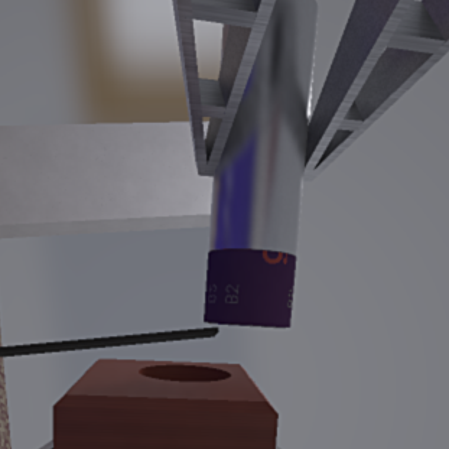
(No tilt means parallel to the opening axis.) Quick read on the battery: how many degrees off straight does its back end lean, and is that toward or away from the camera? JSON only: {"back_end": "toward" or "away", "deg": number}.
{"back_end": "away", "deg": 4}
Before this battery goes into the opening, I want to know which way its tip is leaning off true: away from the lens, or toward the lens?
Toward the lens
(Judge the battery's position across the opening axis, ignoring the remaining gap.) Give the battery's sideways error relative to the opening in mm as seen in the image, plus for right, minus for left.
+14 mm
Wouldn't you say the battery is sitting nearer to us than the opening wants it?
No
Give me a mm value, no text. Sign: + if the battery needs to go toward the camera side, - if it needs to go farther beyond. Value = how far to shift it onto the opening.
8
